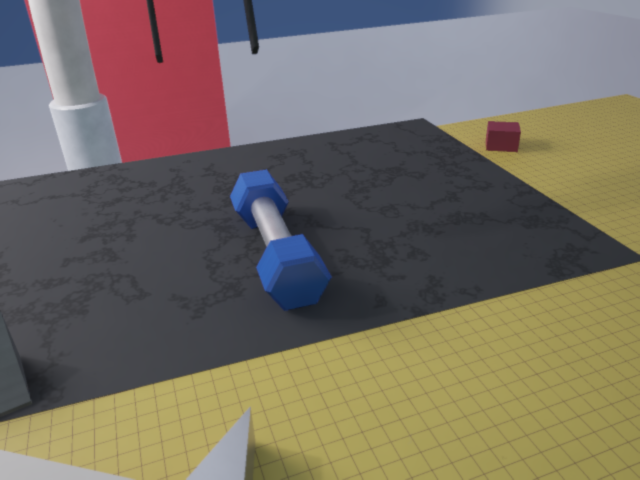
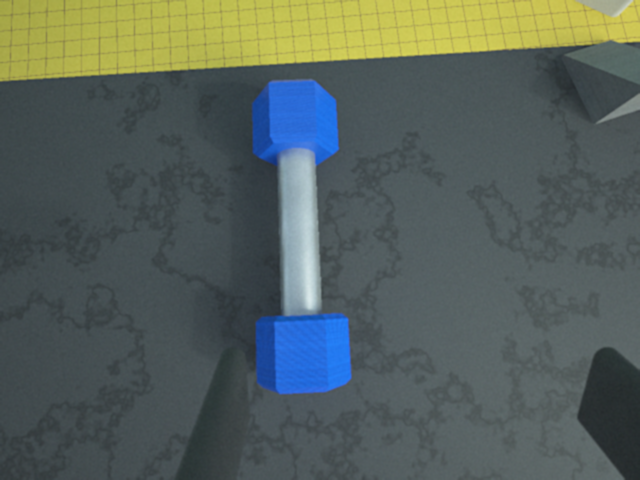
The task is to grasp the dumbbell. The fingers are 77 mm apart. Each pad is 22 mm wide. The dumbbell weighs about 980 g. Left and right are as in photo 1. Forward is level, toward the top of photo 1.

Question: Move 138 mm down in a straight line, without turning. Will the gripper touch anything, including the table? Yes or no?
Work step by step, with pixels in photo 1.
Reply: Path of the gripper's tip: (208, 54) to (227, 197)
Height above the table: 171 mm to 33 mm
After 118 mm, a finger hits the dumbbell at (265, 175).
Answer: Yes
